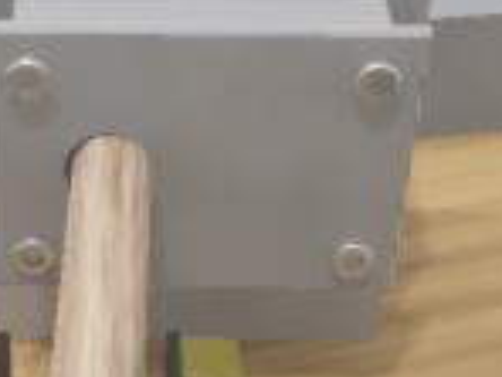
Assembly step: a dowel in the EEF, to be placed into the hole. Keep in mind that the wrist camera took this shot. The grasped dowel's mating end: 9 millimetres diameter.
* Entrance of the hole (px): (108, 173)
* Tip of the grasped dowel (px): (112, 169)
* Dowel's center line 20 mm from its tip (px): (104, 274)
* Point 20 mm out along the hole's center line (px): (106, 278)
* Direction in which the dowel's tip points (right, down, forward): [0.05, -0.66, 0.75]
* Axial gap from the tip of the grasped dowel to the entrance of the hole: 1.3 mm
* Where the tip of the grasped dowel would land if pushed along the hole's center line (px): (112, 163)
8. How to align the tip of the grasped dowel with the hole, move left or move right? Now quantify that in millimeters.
0.4 mm left
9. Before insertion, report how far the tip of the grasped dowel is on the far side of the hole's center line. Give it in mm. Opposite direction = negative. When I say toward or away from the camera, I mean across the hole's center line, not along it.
-1.4
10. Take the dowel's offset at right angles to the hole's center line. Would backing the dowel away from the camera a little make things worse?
No
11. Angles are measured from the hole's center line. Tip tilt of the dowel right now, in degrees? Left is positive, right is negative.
-2°
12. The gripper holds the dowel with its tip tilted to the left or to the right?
The tip is tilted to the right.
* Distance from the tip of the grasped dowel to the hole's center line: 1.4 mm
